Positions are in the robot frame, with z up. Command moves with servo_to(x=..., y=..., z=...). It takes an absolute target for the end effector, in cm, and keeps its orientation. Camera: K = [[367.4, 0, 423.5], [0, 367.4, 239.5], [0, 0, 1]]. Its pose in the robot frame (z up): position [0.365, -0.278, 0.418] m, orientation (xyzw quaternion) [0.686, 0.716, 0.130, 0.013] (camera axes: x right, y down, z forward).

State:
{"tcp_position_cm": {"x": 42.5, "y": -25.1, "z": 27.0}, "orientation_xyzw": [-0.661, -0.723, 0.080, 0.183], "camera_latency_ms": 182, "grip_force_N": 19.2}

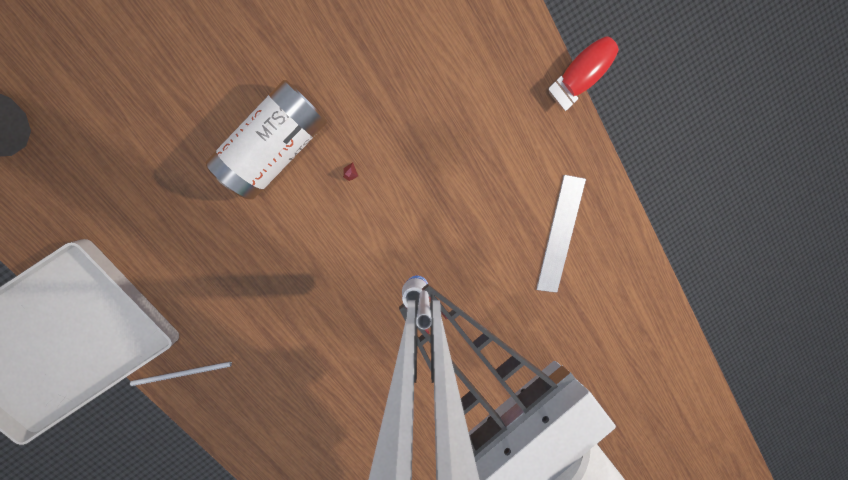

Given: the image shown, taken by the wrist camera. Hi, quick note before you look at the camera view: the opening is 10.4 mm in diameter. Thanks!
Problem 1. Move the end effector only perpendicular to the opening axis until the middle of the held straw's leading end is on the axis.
servo_to(x=42.8, y=-25.8, z=27.0)
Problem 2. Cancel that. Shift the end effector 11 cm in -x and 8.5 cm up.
servo_to(x=31.5, y=-25.1, z=35.5)
